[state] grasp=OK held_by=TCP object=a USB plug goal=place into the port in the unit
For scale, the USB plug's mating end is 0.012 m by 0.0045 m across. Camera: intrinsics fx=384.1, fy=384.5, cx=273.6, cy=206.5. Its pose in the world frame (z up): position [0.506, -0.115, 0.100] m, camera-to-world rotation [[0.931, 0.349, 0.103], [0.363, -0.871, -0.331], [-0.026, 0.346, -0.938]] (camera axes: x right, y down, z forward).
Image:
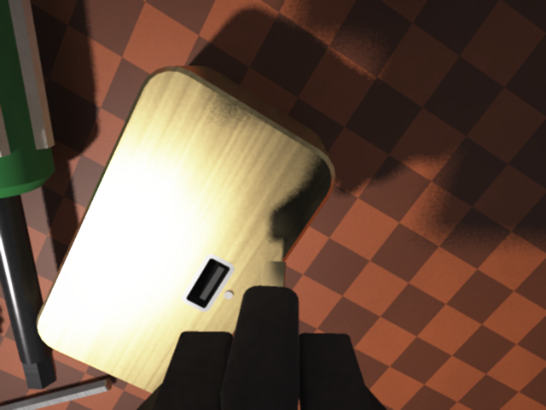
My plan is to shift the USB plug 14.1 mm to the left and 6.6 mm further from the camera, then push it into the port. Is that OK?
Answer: Not yet. Twist the USB plug 29.4 degrees clockwise, as seen from its tail end. Then make that move, and guide it straight in.

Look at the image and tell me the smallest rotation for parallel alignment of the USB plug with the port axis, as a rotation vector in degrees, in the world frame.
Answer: [-2, 1, 0]

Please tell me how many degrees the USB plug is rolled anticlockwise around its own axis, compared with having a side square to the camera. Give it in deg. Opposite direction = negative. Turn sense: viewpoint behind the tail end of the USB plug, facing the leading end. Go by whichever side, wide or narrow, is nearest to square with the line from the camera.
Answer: 3.9

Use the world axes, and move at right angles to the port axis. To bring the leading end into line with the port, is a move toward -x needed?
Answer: Yes

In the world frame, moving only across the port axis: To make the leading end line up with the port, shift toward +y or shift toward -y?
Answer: -y
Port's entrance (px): (207, 283)
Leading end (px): (274, 286)
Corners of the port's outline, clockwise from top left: (210, 257), (231, 267), (205, 308), (185, 299)
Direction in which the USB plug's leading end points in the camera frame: [0.06, -0.37, 0.93]
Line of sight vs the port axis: 33.3 degrees
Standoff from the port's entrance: 6.4 mm
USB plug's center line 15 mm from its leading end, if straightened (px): (272, 334)
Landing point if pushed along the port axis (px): (275, 270)
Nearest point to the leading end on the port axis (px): (201, 300)
